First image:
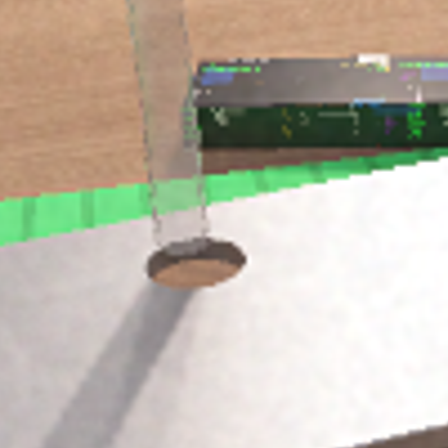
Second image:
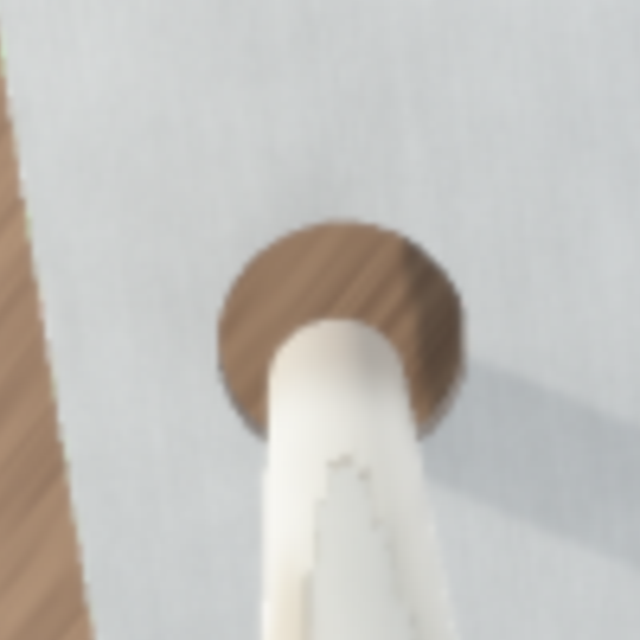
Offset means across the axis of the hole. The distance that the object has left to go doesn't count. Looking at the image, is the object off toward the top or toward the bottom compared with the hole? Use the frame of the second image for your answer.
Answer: It's off toward the bottom of the image.
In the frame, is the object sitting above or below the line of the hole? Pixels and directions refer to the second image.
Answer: Below
